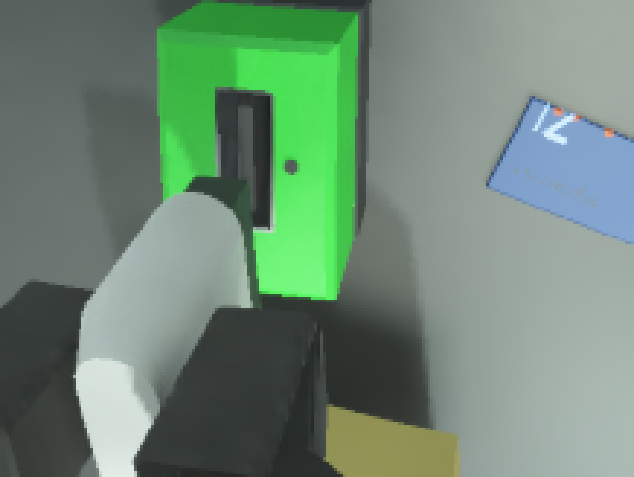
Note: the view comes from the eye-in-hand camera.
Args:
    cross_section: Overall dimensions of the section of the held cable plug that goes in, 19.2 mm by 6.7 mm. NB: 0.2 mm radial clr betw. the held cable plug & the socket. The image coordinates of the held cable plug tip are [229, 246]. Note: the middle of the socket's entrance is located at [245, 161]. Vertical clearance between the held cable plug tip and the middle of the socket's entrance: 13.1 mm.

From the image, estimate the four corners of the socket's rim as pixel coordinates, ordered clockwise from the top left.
[218, 90], [270, 95], [272, 229], [221, 223]
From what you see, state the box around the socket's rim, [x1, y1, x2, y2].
[218, 90, 272, 229]
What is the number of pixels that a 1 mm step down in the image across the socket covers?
6.9
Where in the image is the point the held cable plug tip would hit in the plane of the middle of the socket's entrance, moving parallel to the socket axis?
[253, 204]
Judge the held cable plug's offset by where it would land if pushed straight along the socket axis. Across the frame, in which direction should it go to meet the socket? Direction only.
left
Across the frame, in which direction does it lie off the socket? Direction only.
right
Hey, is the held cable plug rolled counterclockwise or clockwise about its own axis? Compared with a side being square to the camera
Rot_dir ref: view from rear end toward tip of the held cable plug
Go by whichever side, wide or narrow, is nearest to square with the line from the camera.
counterclockwise
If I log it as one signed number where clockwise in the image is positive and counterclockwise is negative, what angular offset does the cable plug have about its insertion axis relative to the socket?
-2.7°
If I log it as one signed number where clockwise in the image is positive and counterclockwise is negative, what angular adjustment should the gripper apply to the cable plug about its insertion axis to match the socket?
2.7°
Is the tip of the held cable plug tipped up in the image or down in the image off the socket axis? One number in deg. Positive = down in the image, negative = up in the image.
-2.7
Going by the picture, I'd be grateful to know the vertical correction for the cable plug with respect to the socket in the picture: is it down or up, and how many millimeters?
Up, 6.3 mm
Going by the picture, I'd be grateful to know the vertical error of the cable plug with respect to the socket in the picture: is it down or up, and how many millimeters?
Down, 6.3 mm
